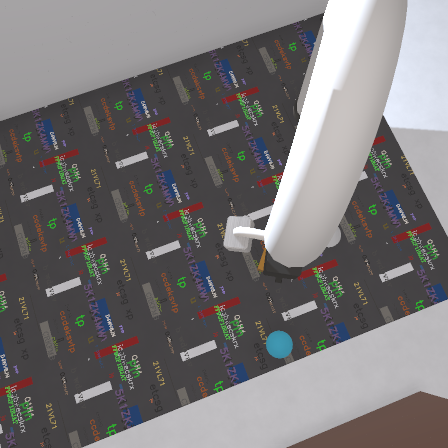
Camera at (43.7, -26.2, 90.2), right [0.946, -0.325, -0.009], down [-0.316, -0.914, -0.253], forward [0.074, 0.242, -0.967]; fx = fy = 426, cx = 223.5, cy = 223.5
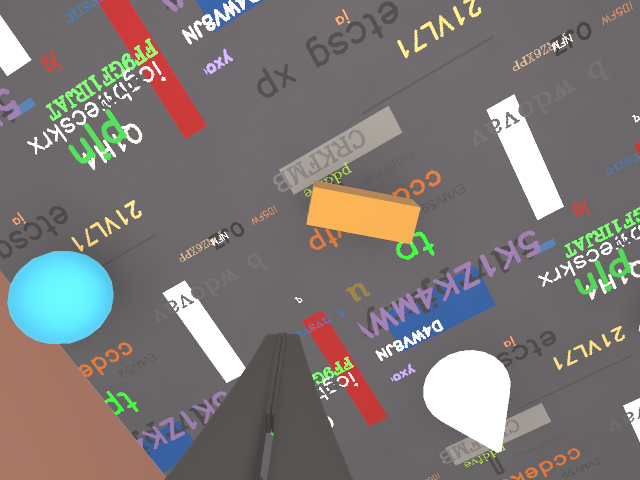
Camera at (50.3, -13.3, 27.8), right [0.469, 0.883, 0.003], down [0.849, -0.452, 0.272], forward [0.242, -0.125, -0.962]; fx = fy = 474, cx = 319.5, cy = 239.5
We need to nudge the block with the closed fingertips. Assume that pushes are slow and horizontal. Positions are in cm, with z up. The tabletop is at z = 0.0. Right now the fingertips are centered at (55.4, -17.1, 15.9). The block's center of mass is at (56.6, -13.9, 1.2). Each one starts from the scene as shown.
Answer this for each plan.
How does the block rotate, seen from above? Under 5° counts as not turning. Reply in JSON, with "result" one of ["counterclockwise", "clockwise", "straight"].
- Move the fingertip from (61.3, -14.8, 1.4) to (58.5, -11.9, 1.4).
{"result": "counterclockwise"}
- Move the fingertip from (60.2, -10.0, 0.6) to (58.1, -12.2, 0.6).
{"result": "straight"}
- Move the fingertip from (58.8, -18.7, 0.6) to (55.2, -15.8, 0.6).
{"result": "clockwise"}
